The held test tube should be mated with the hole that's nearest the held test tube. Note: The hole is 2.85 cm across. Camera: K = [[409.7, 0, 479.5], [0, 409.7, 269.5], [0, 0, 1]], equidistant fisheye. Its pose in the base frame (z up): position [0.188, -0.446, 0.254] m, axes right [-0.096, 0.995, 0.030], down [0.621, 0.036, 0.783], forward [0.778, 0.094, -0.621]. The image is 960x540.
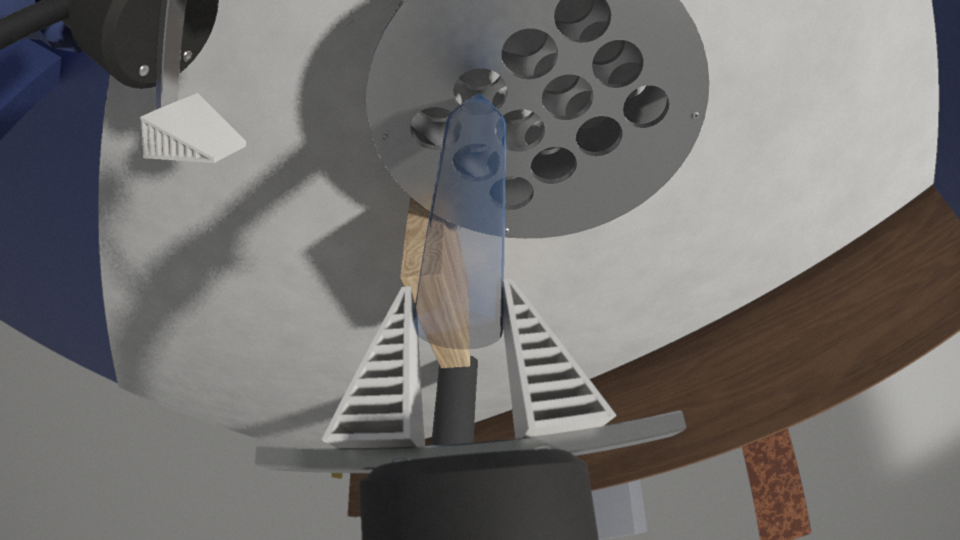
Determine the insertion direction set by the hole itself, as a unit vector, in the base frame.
[0.00, 0.00, -1.00]
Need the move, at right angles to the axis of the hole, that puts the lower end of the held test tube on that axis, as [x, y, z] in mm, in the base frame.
[-0.4, 0.9, 0.0]
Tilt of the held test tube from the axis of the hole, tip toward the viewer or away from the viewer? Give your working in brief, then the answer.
Tip at [478, 99]
50 mm back along its center line: [472, 161]
If it were straight, that would be at [482, 155]
The difference has a component of 6.1 px away from the viewer
At about 1.93 px/mm, that's 6.1 / 1.93 = 3.2 mm
Its tail end leans asin(3.2 / 50) = 4° that way, so its tip points toward the viewer
=> toward
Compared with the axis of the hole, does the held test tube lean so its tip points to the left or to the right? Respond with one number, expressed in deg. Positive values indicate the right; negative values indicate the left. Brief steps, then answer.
Tip at [478, 99]
50 mm back along its center line: [472, 161]
If it were straight, that would be at [482, 155]
The difference has a component of 10.0 px to the left
At about 2.41 px/mm, that's 10.0 / 2.41 = 4.1 mm
Its tail end leans asin(4.1 / 50) = 5° that way, so its tip points to the right
=> 5
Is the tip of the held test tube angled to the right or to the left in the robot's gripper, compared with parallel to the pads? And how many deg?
right, 8°
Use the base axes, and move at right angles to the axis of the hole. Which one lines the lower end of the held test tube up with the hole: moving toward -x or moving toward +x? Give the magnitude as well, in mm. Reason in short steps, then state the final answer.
Move to the right ≈ 1.0 mm, along [-0.15, 0.99, 0.00]
Move away from the viewer ≈ -0.3 mm, along [0.99, 0.15, 0.00]
x: 1.0 × -0.15 + -0.3 × 0.99 = -0.4 mm
=> -x, 0.4 mm
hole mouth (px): [480, 92]
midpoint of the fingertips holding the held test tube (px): [458, 297]
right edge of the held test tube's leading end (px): [485, 99]
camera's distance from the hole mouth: 22.0 cm
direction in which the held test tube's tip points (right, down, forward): [0.05, -0.82, 0.57]
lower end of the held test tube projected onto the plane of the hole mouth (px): [478, 93]
